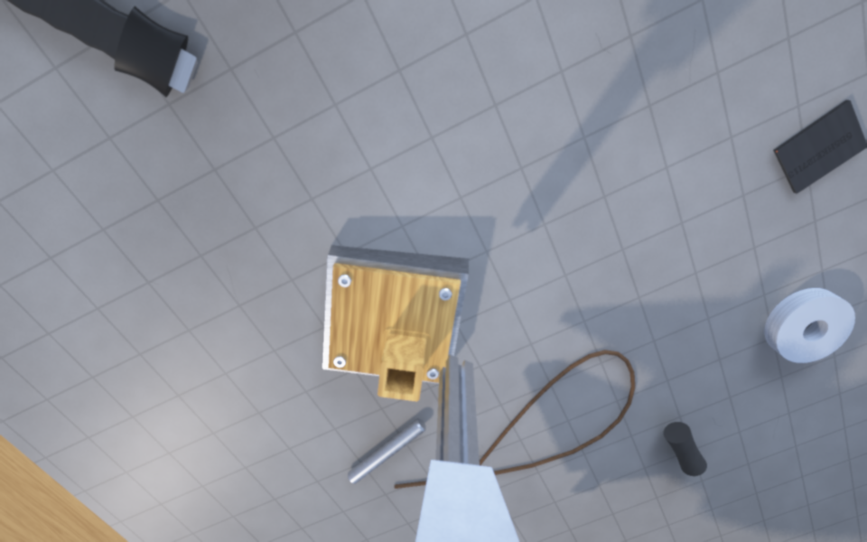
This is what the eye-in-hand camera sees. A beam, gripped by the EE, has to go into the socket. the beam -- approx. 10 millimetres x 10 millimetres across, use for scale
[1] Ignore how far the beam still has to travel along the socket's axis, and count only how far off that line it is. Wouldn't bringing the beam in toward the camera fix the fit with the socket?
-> No
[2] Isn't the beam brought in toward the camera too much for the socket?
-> Yes
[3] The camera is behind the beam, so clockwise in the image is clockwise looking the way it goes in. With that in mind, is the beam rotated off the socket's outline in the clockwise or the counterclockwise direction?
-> It's rotated off in the clockwise direction.
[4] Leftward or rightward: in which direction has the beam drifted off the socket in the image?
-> Rightward
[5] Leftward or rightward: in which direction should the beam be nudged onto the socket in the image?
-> Leftward
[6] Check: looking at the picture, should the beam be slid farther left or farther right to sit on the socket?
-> Farther left
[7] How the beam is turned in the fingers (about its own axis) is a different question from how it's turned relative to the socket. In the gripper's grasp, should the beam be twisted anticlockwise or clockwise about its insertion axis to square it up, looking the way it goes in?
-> Anticlockwise
